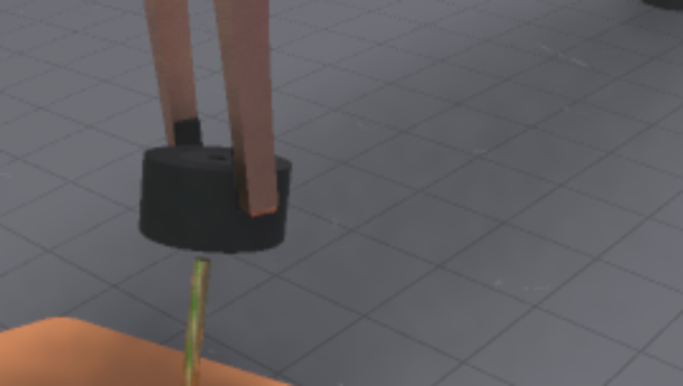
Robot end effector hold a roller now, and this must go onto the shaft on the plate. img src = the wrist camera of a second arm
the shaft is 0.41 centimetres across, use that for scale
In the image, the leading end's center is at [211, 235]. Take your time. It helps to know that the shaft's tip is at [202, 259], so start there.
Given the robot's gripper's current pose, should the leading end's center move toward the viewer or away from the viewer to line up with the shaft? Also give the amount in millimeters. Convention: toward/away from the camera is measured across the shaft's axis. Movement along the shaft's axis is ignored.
Hard to tell from this view: somewhere between 9.0 mm toward and 2.0 mm away. I'd look again from closer, or from another side.
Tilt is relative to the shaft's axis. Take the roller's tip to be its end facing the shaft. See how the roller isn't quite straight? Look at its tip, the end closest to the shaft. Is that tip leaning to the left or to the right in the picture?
Right
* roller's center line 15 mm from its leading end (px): [216, 175]
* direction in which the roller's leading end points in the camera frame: [-0.11, 0.93, 0.34]
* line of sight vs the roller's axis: 77 degrees
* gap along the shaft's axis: 5.4 mm
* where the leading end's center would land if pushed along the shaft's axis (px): [209, 256]
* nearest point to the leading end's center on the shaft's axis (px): [204, 237]
